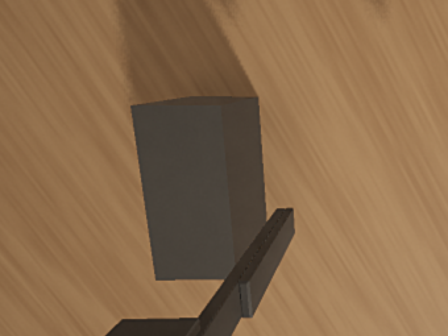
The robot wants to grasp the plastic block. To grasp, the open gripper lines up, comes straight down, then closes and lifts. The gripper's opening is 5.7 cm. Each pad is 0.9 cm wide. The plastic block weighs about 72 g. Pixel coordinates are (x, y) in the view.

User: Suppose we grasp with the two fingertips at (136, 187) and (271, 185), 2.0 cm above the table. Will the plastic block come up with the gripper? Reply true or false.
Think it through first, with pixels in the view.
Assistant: Way in: clear.
The fingers overlap it by 1.7 cm from their tips.
Width at the pads: 3.1 cm
Once gripped, the pads press on it head-on.
Weight: about 72 g
Center of mass: (211, 180), 0.2 cm horizontally from the middle of where it's gripped
The pads can hold that.
Answer: true
